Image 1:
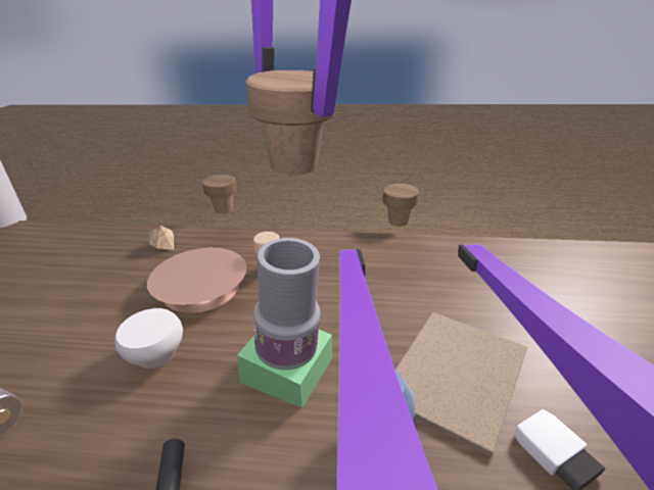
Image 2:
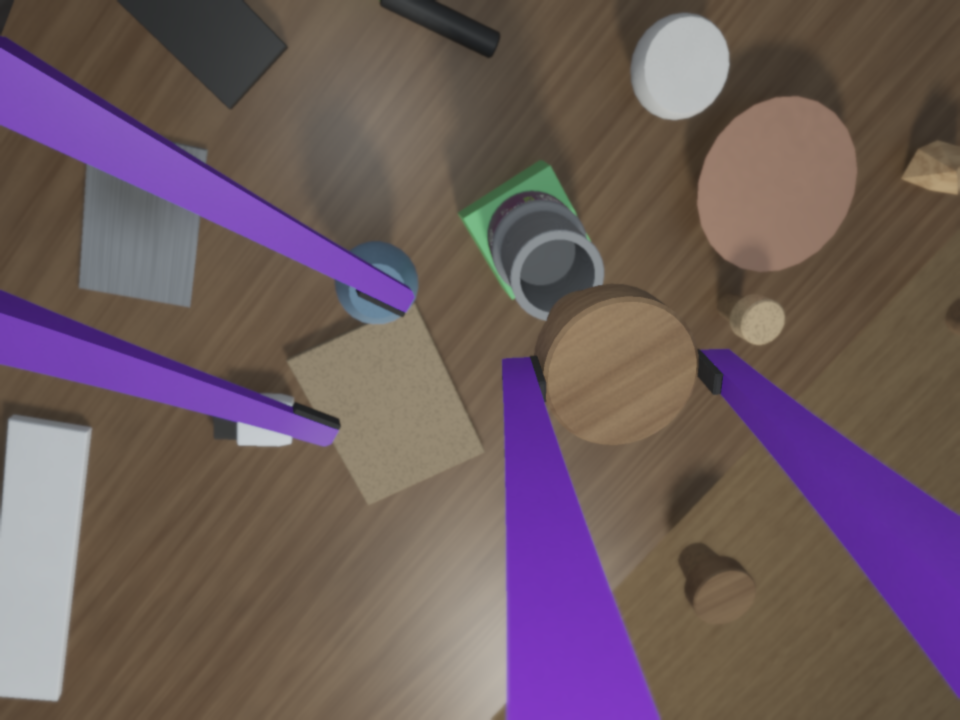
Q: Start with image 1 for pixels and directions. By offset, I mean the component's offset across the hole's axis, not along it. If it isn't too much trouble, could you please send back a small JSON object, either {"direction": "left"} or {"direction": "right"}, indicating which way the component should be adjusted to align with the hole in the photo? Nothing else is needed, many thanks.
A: {"direction": "left"}

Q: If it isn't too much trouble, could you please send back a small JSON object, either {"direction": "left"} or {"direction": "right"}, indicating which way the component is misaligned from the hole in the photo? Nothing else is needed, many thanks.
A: {"direction": "right"}

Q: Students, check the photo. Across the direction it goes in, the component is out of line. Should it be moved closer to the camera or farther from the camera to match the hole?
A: Farther

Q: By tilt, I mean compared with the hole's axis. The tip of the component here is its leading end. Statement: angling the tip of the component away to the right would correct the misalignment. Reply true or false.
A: false

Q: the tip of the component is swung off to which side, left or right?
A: right

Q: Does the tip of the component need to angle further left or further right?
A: Further left
